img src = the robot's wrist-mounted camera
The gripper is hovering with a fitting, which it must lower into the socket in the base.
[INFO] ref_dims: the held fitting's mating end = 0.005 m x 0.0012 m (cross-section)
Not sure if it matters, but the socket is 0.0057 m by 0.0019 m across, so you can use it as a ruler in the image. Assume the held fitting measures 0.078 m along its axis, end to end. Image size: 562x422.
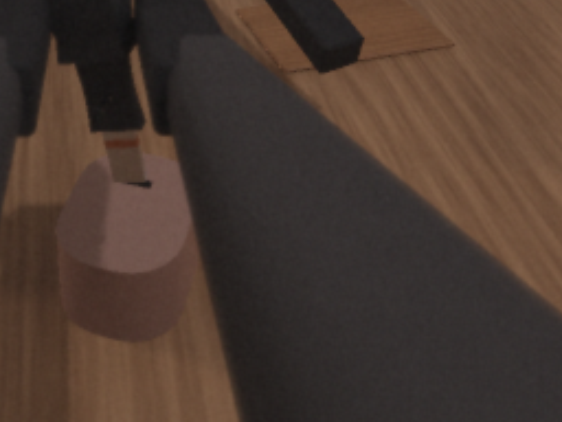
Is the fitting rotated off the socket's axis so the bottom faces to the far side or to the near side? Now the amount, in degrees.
Near side, 10°
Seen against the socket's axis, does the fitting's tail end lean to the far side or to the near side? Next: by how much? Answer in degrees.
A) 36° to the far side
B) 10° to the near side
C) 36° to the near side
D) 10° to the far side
D
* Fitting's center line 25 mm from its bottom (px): (93,25)
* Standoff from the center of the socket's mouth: 16 mm
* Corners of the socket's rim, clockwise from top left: (121,175), (152,181), (149,188), (118,182)
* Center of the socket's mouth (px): (135,181)
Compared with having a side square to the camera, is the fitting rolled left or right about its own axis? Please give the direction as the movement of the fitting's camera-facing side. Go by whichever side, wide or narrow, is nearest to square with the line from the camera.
Left
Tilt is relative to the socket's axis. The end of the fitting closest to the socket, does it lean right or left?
It leans right.
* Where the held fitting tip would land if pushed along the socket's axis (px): (132,260)
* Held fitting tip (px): (130,180)
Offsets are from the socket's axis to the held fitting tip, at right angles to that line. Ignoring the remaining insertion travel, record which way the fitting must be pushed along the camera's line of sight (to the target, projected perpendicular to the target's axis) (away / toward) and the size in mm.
Away, 18 mm
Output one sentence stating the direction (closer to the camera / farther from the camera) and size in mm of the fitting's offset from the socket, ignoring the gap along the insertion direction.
The fitting is 18 mm closer to the camera.
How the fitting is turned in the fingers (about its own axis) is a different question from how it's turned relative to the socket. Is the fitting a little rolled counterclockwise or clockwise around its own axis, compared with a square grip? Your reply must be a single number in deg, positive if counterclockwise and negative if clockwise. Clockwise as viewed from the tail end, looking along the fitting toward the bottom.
-19
